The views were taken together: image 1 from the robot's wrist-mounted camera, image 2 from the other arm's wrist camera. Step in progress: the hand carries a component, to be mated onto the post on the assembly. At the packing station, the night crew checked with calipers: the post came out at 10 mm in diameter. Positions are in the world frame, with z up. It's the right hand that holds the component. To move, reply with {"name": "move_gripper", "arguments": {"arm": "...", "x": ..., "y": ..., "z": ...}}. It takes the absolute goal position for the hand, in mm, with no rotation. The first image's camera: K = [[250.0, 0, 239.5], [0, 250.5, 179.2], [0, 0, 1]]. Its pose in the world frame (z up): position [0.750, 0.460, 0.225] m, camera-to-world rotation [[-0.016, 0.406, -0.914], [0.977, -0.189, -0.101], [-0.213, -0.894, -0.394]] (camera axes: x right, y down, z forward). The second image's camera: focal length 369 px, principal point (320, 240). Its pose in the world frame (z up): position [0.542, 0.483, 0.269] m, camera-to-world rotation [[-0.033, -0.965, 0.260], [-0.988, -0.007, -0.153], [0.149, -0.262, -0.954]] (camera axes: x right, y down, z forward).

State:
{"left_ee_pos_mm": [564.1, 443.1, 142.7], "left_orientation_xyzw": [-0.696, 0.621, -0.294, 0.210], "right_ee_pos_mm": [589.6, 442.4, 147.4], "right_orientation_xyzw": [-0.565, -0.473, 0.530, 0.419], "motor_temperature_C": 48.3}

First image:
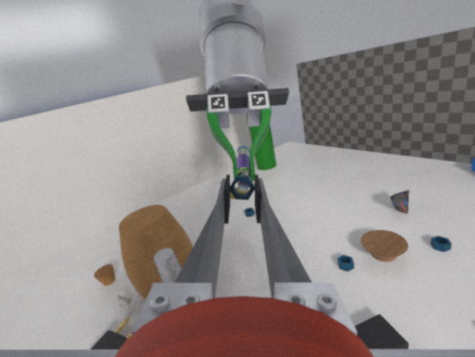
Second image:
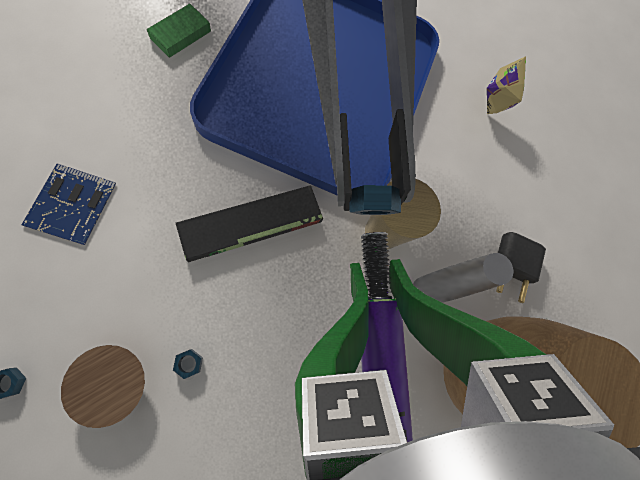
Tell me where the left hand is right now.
[564.1, 443.1, 142.7]
